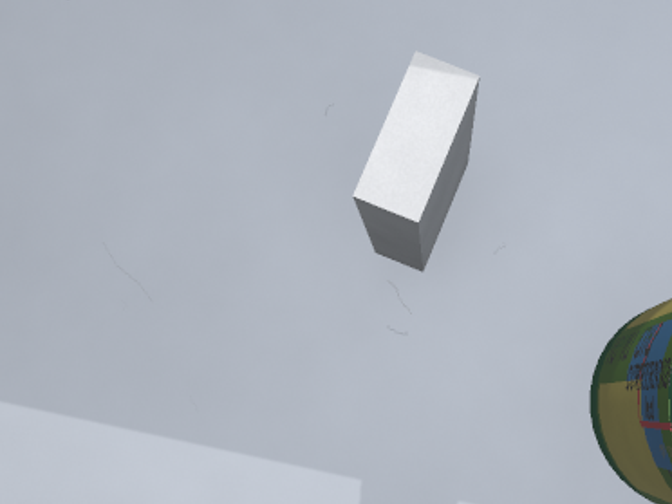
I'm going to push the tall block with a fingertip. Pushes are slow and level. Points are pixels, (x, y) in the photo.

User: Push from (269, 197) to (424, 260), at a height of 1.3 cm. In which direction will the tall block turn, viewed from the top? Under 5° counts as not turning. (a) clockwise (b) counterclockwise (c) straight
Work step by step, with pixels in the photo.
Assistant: In the photo, it goes mostly right.
The center of mass is at (419, 177). Projected to the push's height, it's at (421, 200).
The push's line passes below the center of mass.
Pushing right, below the center of mass, turns it counterclockwise.
Answer: b
